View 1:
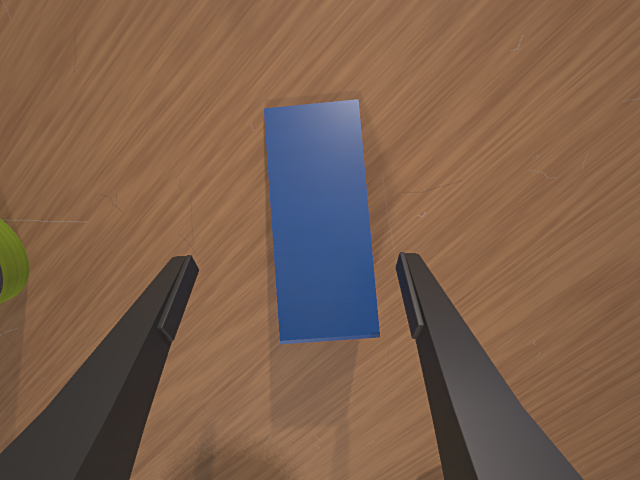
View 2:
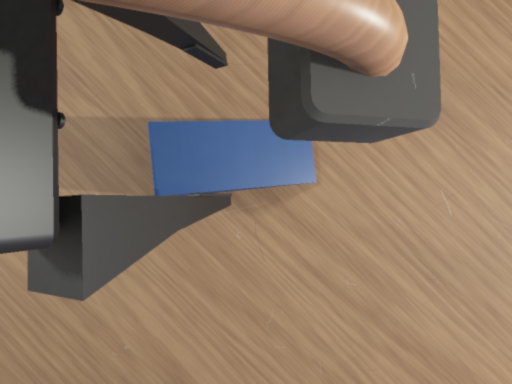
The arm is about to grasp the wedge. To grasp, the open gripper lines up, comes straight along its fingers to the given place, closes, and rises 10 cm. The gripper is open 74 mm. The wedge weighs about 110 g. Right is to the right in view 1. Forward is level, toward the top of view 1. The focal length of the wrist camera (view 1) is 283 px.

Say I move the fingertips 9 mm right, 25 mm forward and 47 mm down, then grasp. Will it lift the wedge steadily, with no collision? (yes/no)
yes

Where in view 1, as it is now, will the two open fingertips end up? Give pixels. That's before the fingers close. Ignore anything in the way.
(246, 182) and (394, 179)
